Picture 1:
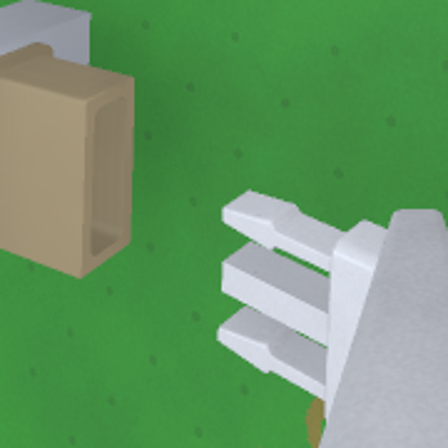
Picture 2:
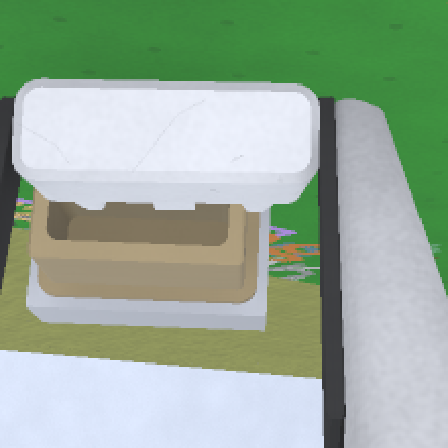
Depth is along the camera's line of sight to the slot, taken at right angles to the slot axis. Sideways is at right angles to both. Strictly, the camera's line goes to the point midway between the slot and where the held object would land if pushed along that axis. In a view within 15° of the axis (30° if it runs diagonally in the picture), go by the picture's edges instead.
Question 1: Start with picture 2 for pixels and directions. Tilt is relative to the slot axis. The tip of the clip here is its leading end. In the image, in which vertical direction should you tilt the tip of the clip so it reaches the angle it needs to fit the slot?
Down

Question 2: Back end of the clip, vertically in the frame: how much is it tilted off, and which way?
7°, down

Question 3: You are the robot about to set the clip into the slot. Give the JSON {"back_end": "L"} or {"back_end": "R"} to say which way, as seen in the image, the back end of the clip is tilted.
{"back_end": "R"}

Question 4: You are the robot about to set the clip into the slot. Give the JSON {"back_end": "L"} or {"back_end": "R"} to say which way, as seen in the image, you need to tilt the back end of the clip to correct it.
{"back_end": "L"}

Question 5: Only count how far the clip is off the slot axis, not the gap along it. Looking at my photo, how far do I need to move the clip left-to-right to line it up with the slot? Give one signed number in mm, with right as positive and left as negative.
-7.1 mm

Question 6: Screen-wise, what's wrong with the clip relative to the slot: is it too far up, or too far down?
It's too far down on the screen.

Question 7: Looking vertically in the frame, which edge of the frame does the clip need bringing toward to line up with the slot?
The top edge

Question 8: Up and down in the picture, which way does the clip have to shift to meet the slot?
Up

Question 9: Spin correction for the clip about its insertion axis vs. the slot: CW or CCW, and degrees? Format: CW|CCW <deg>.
CW 2

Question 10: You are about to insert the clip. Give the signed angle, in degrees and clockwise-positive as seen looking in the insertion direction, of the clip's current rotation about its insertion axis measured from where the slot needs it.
-2°
